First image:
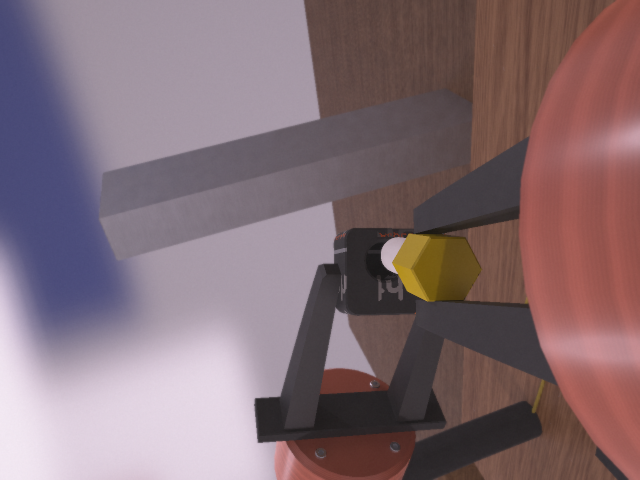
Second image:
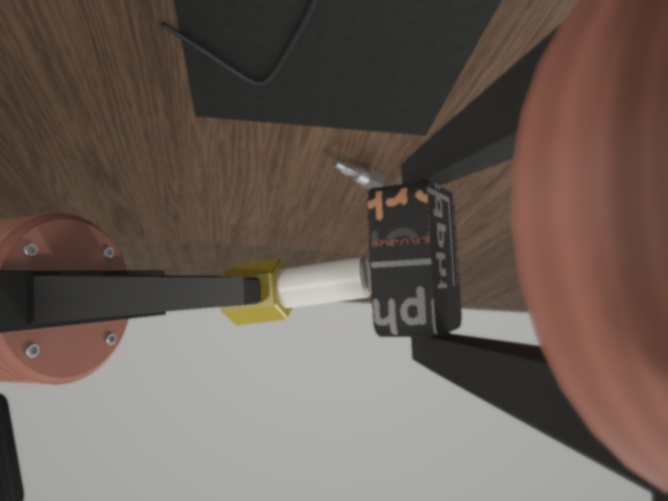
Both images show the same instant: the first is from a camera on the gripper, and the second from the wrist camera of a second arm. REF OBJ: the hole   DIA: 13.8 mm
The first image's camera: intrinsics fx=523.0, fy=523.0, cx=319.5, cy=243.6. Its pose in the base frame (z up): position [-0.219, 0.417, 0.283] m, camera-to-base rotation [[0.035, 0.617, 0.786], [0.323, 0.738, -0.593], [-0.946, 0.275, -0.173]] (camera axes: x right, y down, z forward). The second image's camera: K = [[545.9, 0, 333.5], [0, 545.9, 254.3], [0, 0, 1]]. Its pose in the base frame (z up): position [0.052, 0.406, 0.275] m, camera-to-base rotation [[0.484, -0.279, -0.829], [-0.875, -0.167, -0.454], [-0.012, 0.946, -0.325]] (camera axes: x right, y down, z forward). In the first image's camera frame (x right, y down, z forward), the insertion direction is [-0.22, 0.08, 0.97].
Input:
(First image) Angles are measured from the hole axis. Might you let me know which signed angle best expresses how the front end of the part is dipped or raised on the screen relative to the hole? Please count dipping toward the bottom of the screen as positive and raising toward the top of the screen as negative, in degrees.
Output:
-7°
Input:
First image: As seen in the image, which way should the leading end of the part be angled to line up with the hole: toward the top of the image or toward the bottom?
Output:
bottom
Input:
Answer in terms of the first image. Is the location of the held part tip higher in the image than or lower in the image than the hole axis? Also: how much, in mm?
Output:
1 mm higher
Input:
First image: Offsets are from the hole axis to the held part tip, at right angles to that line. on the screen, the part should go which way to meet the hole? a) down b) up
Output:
a
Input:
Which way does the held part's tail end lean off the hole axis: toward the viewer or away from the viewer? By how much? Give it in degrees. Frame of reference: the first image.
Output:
6° toward
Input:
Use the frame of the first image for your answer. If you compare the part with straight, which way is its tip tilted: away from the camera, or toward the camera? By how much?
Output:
Away from the camera, 6 degrees
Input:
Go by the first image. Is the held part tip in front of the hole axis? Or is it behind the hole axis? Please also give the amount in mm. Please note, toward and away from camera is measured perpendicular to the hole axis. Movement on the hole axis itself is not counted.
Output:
1 mm behind
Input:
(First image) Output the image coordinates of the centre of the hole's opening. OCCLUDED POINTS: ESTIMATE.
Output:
[385, 260]
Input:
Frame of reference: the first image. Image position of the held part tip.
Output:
[397, 254]
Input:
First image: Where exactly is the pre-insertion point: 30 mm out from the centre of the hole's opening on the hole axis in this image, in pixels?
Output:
[420, 256]
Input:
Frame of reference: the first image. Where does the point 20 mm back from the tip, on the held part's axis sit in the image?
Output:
[416, 260]
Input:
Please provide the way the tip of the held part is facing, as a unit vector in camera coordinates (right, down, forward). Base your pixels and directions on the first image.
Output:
[-0.14, -0.06, 0.99]
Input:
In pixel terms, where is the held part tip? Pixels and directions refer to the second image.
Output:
[368, 276]
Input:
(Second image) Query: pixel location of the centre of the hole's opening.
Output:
[394, 279]
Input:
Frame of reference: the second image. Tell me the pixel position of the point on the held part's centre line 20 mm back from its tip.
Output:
[304, 285]
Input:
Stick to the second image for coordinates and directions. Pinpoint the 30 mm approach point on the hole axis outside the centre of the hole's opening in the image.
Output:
[300, 284]
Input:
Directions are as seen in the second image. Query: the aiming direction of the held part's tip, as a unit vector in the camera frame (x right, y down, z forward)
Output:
[0.95, -0.15, -0.28]
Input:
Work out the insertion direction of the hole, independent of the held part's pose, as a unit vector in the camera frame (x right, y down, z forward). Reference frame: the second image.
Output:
[0.91, -0.07, -0.42]
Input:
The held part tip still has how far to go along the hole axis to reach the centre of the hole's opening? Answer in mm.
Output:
8 mm
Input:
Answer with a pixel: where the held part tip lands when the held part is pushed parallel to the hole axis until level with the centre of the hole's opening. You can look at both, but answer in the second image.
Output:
[395, 275]
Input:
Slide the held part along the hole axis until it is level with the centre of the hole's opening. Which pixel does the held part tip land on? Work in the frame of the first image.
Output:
[388, 256]
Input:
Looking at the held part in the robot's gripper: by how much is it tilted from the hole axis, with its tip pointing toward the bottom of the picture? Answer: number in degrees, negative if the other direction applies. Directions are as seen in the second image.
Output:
-5
